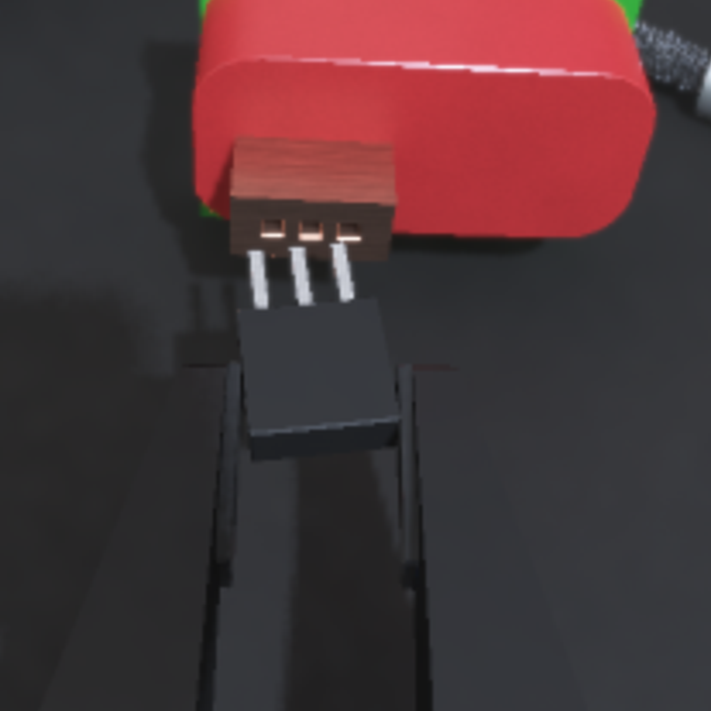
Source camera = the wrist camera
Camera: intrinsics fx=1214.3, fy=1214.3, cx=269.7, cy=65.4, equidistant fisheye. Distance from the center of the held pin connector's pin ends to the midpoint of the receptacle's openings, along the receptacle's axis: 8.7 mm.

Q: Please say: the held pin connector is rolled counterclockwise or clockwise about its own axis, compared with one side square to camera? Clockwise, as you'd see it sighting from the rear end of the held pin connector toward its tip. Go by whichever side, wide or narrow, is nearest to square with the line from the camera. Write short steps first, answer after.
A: Across its tip, its midline runs from (249, 255) to (343, 246)
Square to the camera, that would run from (249, 257) to (343, 244)
So it's rolled about 5° clockwise
Answer: Clockwise

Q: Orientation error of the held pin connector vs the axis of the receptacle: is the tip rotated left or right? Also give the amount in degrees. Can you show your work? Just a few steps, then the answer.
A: Tip at (296, 251)
20 mm back along its center line: (316, 383)
If it were straight, that would be at (293, 382)
The difference has a component of 23.2 px right
At about 8.93 px/mm, that's 23.2 / 8.93 = 2.6 mm
Its rear end leans asin(2.6 / 20) = 7° that way, so its tip points left
Answer: Left, 7°

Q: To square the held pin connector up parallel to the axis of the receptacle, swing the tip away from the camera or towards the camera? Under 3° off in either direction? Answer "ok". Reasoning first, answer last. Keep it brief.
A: Tip at (296, 251)
20 mm back along its center line: (316, 383)
If it were straight, that would be at (293, 382)
The difference has a component of 1.6 px away from the camera
At about 5.19 px/mm, that's 1.6 / 5.19 = 0.3 mm
Its rear end leans asin(0.3 / 20) = 1° that way, so its tip points towards the camera
Answer: ok

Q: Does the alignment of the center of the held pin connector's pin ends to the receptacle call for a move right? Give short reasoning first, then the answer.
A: Tip at (296, 251), receptacle at (311, 230)
Gap along the axis ≈ 8.7 mm
Pushed straight in, it lands at (298, 200)
Its miss has a component of 13.5 px left
Scale that way ≈ 7.71 px/mm
Offset = 13.5 / 7.71 = 1.8 mm
Answer: Yes

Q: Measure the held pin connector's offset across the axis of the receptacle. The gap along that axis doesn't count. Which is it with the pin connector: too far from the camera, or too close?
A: Too close to the camera, 5.5 mm.
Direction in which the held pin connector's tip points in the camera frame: [-0.10, -0.64, 0.76]
